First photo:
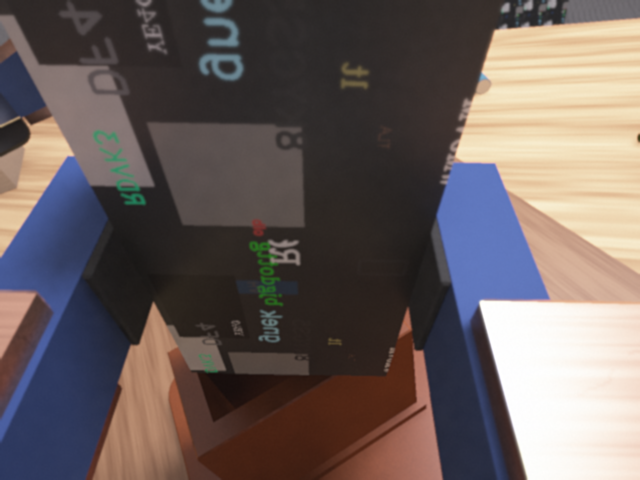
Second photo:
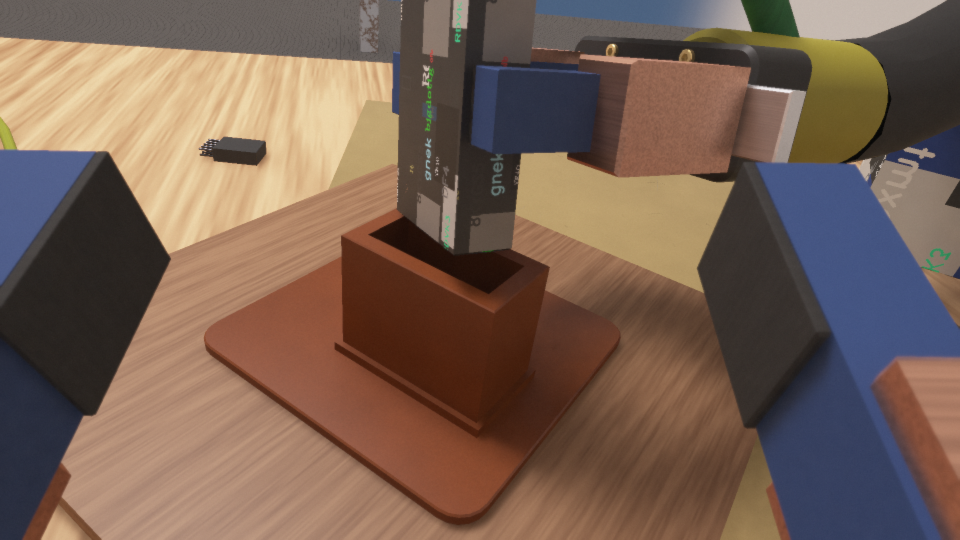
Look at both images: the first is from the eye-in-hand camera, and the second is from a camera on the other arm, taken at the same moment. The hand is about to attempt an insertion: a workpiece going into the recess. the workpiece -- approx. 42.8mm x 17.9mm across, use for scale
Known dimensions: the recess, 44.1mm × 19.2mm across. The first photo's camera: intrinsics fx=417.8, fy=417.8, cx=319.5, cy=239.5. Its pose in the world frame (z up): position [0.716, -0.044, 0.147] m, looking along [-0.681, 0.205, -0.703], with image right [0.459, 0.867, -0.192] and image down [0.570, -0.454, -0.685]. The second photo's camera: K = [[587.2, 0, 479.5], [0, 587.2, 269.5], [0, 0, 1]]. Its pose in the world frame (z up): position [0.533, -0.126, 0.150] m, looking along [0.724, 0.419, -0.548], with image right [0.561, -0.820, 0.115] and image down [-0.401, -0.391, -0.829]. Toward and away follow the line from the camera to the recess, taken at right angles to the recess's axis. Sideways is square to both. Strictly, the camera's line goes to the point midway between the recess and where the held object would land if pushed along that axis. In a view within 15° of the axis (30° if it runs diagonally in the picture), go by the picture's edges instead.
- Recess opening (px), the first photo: (283, 341)
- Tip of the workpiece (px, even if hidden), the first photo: (291, 339)
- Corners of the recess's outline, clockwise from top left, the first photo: (191, 357), (340, 275), (379, 324), (213, 422)
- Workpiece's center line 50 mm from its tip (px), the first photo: (276, 175)
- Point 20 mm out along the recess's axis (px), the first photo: (260, 293)
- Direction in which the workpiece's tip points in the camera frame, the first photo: [-0.01, 0.65, 0.76]
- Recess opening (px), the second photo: (445, 250)
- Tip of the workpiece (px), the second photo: (449, 229)
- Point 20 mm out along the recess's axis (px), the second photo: (451, 189)
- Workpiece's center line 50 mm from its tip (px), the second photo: (459, 51)
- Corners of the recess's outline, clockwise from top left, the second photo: (367, 234), (409, 213), (524, 266), (488, 294)
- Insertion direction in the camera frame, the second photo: [-0.11, 0.83, 0.55]
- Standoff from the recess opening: 4.8 mm
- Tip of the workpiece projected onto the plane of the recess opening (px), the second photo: (448, 243)
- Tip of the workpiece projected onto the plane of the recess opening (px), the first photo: (296, 349)

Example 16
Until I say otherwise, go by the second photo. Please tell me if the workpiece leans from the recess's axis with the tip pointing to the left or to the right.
Right

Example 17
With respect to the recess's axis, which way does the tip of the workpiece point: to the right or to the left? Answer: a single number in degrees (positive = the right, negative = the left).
2

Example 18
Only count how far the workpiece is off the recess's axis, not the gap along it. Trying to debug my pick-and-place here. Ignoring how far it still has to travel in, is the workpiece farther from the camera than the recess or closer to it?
Farther

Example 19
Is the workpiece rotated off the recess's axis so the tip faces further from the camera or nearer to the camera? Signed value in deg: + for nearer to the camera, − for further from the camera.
12

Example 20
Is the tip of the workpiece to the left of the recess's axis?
No

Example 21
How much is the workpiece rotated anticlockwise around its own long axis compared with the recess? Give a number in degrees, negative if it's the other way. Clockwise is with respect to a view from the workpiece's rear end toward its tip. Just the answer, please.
-29
